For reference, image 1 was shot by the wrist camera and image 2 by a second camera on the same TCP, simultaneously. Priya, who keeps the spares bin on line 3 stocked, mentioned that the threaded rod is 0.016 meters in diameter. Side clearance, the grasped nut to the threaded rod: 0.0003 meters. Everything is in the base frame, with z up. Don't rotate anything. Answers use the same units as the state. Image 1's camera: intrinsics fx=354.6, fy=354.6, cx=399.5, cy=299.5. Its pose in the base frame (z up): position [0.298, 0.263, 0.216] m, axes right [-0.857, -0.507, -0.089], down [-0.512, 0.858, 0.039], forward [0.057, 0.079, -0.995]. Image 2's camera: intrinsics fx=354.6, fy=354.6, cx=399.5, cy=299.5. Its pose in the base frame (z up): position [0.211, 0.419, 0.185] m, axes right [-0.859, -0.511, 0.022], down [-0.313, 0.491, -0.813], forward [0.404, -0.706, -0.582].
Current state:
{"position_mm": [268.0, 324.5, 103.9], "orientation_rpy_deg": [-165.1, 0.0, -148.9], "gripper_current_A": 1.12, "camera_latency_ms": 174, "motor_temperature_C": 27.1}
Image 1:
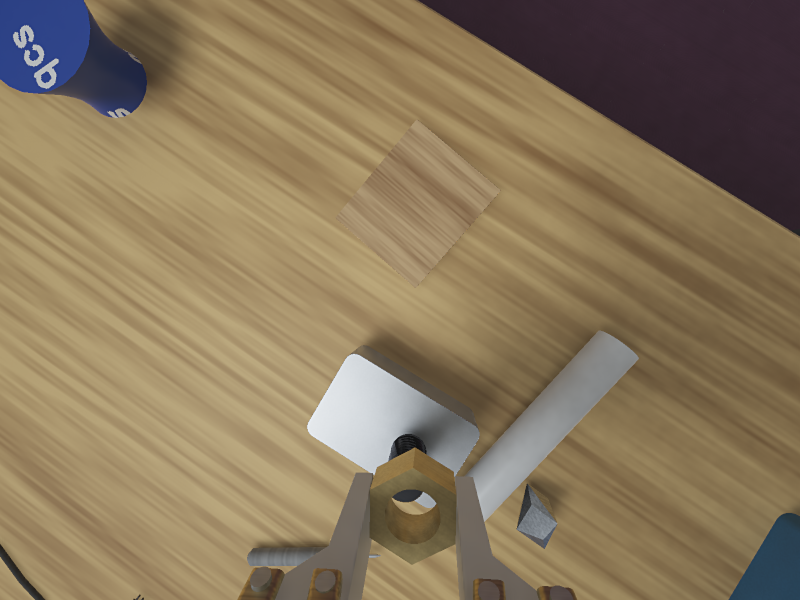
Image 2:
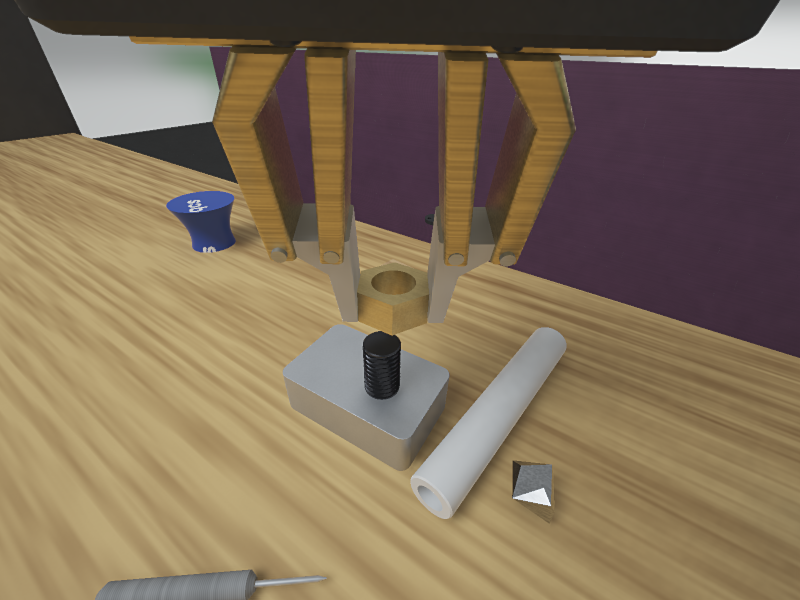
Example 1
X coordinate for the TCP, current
268.0
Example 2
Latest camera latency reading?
174 ms
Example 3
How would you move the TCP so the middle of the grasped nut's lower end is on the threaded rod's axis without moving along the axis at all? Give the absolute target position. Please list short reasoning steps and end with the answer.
Now at [268.0, 324.5, 103.9]
Move by [1.4, 6.3, 0.0]
x: 268.0 + 1.4 = 269.4
y: 324.5 + 6.3 = 330.8
z: 103.9 + 0.0 = 103.9
Answer: [269.4, 330.8, 103.9]
